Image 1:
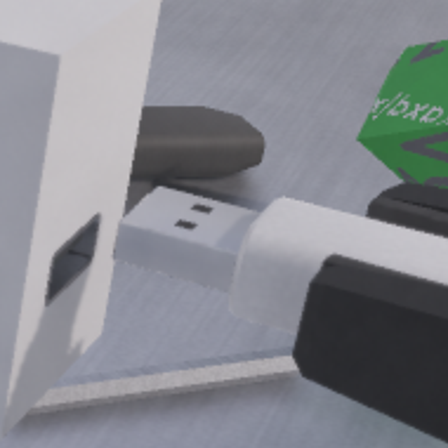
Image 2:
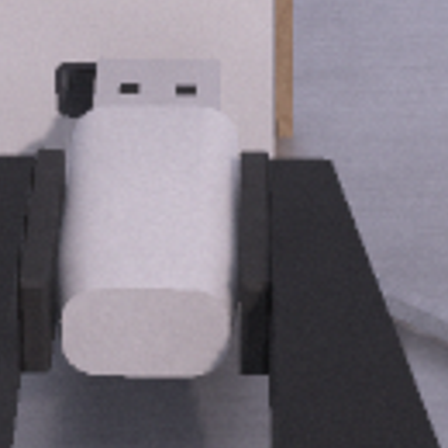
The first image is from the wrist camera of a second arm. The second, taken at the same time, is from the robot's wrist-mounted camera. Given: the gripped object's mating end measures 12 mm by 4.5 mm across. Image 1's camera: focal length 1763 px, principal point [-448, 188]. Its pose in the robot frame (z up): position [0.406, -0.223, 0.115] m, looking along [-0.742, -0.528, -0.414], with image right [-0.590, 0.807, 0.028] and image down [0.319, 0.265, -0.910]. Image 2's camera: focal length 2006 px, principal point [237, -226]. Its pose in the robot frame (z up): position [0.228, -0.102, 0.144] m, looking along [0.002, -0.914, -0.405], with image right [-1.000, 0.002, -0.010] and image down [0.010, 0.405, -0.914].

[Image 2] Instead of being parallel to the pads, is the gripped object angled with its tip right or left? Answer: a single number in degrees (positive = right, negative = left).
0

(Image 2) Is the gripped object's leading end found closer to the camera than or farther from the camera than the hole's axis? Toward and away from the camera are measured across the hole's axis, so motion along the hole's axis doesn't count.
Closer

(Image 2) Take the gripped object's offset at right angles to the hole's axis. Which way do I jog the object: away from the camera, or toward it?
away

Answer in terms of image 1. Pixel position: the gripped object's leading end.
[134, 221]

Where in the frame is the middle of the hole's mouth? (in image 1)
[72, 258]

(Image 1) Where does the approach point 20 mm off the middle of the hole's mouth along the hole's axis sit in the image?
[269, 317]

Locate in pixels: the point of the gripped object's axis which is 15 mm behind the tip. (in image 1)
[284, 262]

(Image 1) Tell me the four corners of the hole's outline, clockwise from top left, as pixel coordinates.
[53, 258], [98, 217], [91, 258], [46, 301]

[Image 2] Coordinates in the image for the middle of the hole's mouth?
[124, 89]

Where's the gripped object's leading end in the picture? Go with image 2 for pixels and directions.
[159, 77]

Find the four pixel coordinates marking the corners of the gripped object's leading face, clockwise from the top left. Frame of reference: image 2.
[97, 56], [221, 58], [220, 97], [98, 96]

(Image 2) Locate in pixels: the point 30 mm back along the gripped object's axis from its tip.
[148, 271]

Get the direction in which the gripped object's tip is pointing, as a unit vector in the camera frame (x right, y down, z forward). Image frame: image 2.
[-0.01, -0.40, 0.92]

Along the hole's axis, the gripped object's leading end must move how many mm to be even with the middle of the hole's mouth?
4.5 mm

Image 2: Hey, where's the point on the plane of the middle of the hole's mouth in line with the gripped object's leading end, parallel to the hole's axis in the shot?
[160, 52]

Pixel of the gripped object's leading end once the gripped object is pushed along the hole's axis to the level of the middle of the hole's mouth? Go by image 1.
[92, 209]
